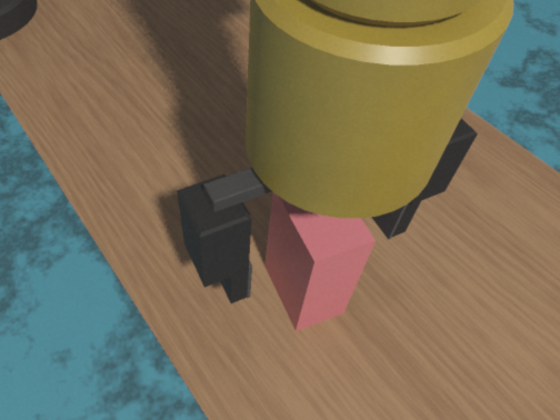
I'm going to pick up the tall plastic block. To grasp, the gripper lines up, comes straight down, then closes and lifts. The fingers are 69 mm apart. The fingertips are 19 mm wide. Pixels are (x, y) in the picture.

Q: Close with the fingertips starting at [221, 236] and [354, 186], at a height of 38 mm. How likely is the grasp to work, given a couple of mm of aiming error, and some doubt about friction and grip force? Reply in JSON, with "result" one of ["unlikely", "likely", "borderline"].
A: {"result": "likely"}
